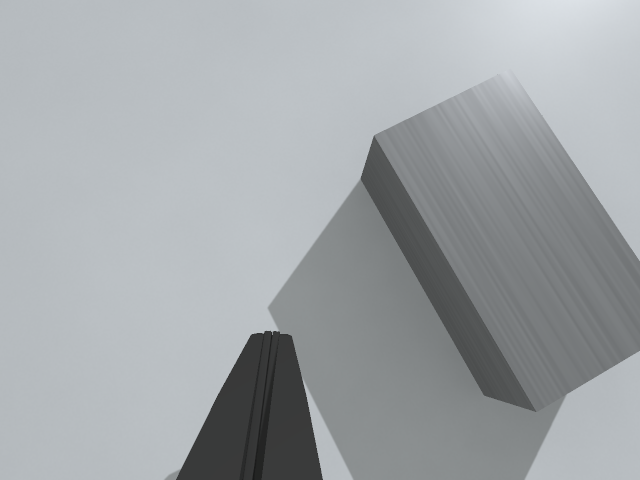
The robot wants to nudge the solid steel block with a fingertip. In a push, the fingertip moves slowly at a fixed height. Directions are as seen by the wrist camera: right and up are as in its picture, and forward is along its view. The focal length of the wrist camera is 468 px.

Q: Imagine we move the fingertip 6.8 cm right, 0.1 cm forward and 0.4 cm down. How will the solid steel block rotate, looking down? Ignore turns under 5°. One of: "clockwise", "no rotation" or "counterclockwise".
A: counterclockwise

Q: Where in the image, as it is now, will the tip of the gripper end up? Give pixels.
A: (554, 365)

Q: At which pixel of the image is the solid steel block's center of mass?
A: (496, 240)

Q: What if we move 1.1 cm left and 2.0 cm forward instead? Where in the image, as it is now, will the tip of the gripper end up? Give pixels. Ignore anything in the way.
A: (240, 331)

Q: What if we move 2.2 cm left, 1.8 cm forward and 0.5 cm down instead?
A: (200, 351)

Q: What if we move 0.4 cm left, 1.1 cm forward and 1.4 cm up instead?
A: (260, 283)
